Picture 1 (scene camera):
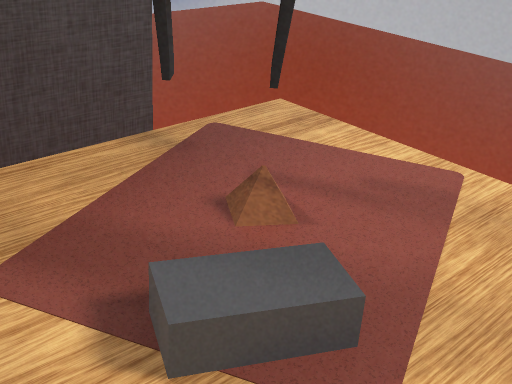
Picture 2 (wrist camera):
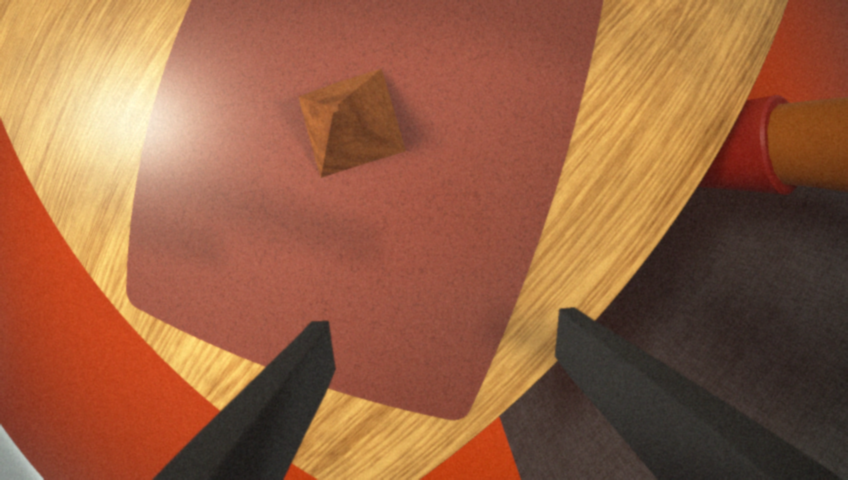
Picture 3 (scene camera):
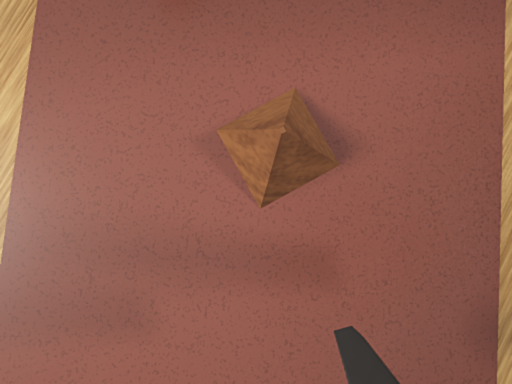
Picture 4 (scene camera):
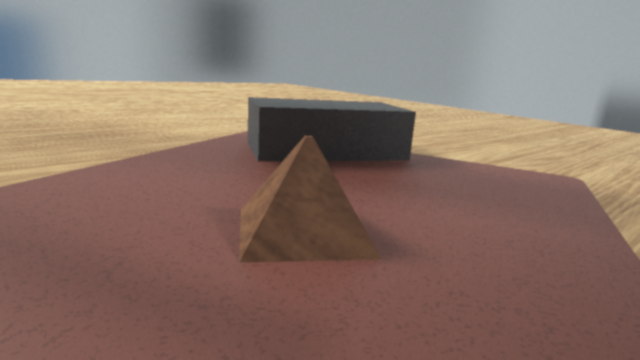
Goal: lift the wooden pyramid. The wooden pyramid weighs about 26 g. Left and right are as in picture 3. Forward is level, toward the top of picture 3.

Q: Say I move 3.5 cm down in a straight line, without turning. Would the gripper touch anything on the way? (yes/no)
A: no
